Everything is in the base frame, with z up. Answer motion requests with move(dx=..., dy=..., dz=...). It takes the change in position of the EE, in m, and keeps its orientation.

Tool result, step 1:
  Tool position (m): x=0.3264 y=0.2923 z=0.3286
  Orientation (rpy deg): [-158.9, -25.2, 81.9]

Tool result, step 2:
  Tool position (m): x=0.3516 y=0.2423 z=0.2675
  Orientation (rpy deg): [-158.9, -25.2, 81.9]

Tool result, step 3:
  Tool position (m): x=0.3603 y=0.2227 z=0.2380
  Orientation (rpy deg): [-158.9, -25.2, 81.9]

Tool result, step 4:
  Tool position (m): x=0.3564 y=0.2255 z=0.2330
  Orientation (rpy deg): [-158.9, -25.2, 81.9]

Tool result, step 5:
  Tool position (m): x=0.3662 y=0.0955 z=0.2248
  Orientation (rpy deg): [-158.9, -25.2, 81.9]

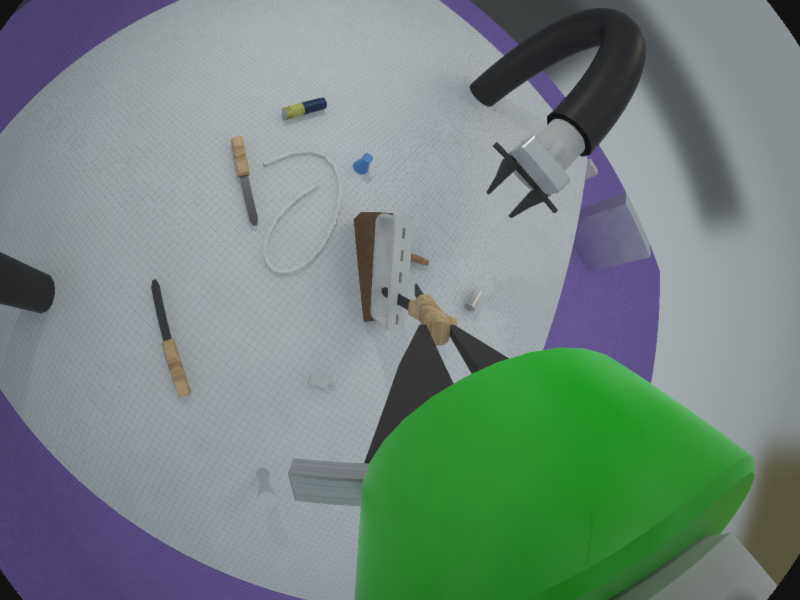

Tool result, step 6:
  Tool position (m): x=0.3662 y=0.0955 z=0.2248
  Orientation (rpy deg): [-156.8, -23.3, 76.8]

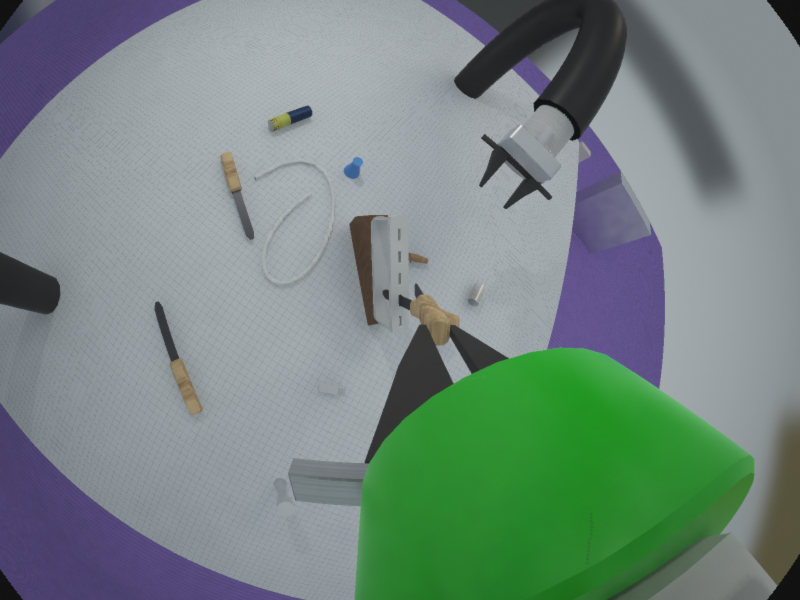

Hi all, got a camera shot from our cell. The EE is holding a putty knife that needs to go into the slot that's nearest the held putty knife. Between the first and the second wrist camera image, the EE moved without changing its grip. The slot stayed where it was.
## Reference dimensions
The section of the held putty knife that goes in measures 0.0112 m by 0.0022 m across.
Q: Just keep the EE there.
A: move(dx=0.0000, dy=0.0000, dz=0.0000)
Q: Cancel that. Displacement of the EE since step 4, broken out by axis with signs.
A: x=0.0098 y=-0.1300 z=-0.0082
